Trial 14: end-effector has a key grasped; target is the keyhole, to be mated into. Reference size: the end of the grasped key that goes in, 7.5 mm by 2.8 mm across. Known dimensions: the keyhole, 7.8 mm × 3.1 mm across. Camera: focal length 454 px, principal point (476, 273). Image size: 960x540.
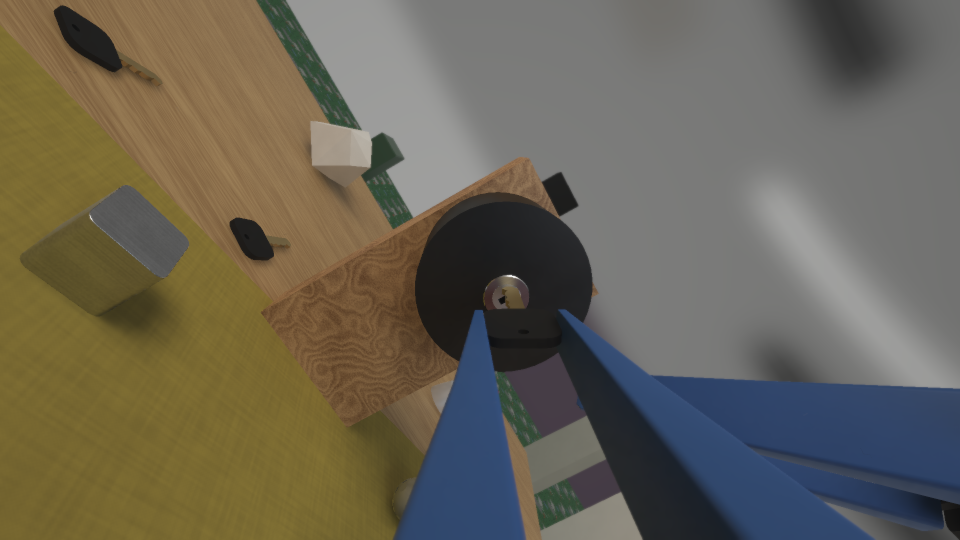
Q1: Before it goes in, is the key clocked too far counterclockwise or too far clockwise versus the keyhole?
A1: clockwise
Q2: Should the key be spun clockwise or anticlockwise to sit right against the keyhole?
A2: anticlockwise
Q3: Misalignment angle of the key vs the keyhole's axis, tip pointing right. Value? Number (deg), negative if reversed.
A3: 1
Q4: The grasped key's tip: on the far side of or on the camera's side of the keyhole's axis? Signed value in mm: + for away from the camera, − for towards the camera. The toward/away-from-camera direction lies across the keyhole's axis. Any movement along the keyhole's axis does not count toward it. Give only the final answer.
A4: -3.9
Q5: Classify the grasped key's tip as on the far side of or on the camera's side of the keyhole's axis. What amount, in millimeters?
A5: 3.9 mm to the camera's side
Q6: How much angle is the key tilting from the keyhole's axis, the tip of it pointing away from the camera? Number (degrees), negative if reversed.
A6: -1
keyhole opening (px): (506, 298)
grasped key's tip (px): (508, 289)
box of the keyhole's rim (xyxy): [497, 291, 515, 304]
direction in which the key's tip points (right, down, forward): [-0.03, -0.29, 0.96]
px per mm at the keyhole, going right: 2.2
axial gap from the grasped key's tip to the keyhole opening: 0.2 mm
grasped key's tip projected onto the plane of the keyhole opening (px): (508, 289)
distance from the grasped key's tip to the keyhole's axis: 4.5 mm
